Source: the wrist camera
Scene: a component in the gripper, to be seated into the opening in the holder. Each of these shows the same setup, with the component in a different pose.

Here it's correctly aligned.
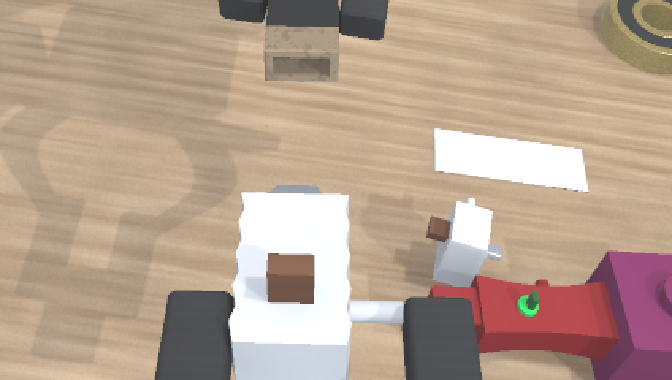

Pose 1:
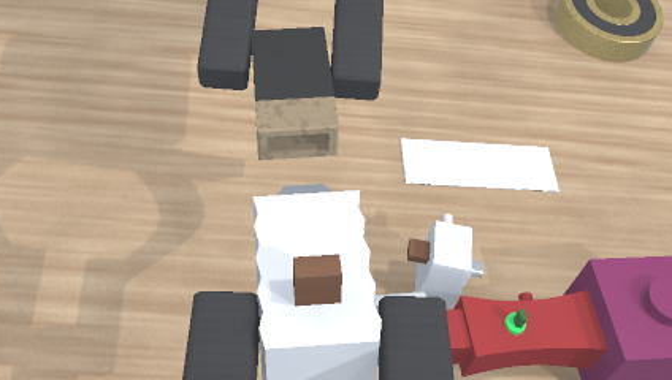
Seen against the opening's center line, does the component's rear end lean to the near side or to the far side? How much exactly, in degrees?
near side, 1°
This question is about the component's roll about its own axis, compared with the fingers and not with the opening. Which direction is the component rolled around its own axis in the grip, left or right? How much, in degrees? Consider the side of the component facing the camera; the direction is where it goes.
0°
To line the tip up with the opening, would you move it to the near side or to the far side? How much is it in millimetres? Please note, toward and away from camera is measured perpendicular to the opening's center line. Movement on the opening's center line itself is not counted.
far side, 2 mm
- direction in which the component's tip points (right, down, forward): [-0.06, -0.62, 0.78]

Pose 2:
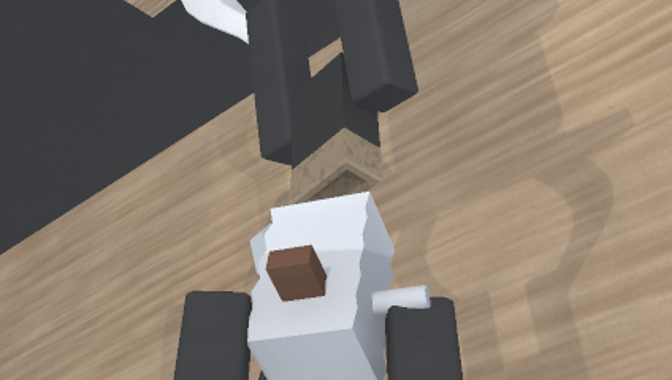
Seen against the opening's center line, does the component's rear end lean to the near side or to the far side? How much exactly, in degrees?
near side, 8°
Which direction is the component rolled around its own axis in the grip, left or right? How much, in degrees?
left, 20°
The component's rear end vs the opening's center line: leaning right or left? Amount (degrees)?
left, 7°
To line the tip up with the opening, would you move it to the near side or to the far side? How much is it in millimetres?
0 mm
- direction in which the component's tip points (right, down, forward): [0.15, -0.52, 0.84]

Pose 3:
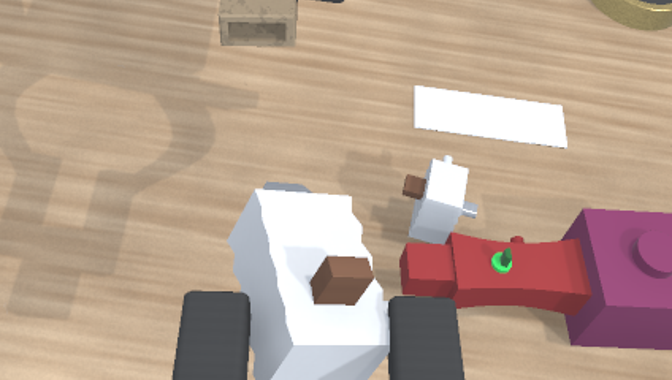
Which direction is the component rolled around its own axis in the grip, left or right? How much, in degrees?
right, 23°
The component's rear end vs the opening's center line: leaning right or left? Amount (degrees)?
right, 14°
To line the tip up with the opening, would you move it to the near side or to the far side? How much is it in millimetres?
near side, 4 mm
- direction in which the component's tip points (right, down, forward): [-0.21, -0.65, 0.74]

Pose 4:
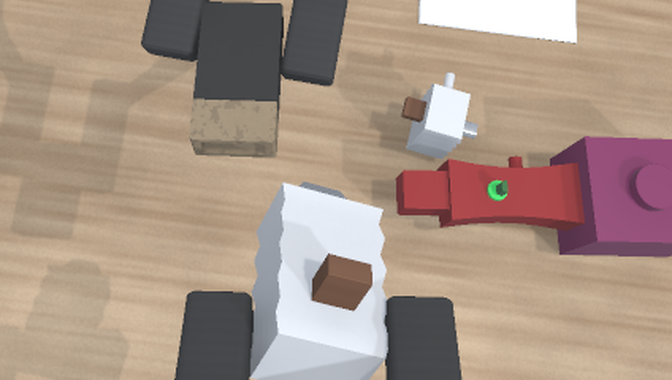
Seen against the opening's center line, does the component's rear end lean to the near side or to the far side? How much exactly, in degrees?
near side, 22°
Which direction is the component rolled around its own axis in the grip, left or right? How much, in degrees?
right, 20°
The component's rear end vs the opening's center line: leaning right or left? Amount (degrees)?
0°
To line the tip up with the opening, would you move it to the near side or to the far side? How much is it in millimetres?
far side, 1 mm
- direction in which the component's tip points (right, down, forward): [0.04, -0.61, 0.79]
